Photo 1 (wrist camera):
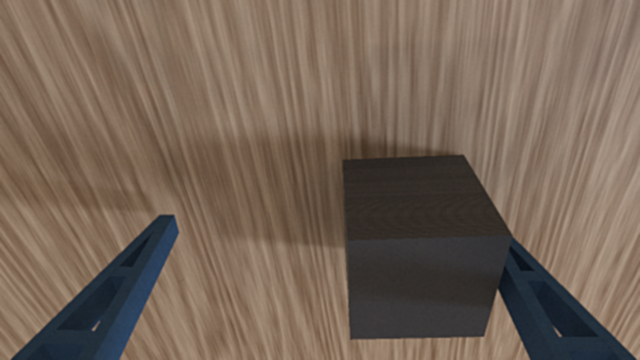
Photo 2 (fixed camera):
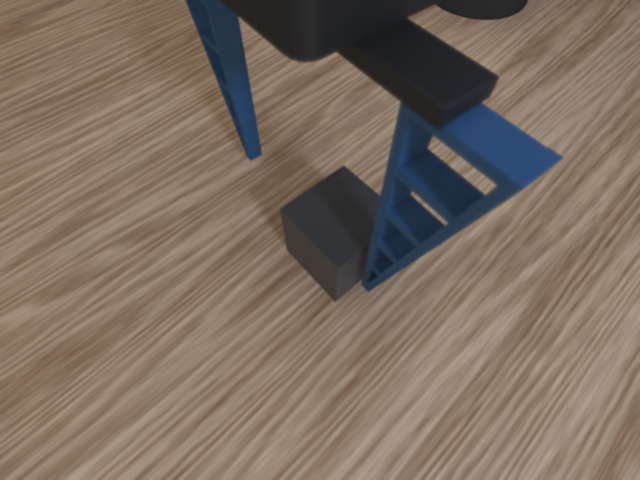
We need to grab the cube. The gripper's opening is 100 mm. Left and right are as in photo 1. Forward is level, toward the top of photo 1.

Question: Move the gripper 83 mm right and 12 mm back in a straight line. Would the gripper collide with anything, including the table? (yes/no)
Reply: yes
